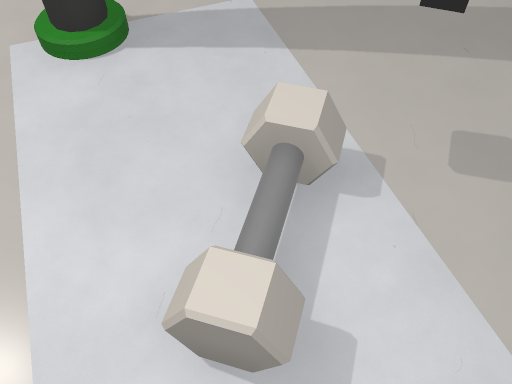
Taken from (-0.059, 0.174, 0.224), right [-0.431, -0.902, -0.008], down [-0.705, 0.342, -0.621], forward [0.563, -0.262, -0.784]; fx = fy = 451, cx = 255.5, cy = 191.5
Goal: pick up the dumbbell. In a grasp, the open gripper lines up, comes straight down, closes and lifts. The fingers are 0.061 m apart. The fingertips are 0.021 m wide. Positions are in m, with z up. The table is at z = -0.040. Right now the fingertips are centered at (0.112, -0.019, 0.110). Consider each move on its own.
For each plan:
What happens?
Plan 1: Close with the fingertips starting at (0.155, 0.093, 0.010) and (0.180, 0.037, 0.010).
It slips out of the fingers as they lift.
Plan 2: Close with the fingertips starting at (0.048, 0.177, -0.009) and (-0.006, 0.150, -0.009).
A finger hits the dumbbell on the way in.
